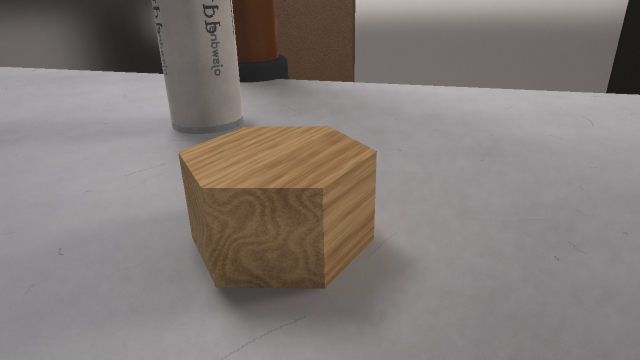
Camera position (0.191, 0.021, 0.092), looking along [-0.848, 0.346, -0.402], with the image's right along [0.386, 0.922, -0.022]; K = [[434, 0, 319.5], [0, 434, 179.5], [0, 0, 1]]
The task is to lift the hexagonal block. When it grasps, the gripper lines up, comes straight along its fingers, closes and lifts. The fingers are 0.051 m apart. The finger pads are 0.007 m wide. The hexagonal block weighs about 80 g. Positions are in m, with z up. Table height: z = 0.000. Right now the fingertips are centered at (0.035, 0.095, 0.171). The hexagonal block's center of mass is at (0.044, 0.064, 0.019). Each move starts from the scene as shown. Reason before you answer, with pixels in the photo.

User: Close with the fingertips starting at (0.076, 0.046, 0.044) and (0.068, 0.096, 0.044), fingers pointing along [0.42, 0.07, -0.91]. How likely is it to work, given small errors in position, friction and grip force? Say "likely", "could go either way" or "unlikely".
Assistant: Open fingertips: (248, 172) and (385, 139)
Their height above the table: 0.044 m
Way in: clear.
Between the pads: nothing. They close 0.006 m short of it.
Answer: unlikely

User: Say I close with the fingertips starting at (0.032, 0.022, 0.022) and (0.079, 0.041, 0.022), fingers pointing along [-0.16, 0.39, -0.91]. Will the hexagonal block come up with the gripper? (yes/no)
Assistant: Open fingertips: (163, 197) and (242, 247)
Their height above the table: 0.022 m
Way in: clear.
The fingers overlap it by 0.012 m from their tips.
They meet a corner or a slope.
That's too steep for friction to hold.
Answer: no
